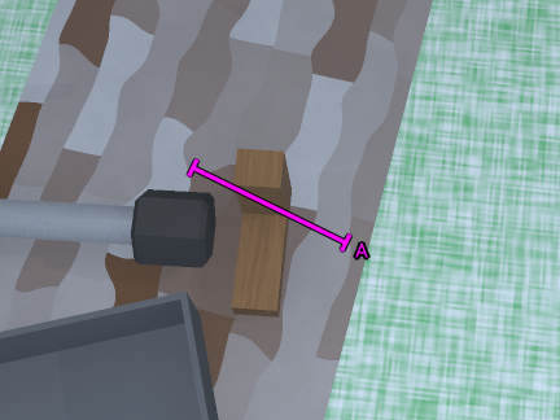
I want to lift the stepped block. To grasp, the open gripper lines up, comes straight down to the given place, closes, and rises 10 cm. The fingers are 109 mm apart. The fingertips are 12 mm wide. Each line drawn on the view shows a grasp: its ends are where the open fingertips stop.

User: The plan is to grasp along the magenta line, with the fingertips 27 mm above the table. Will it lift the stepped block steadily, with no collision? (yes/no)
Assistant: yes
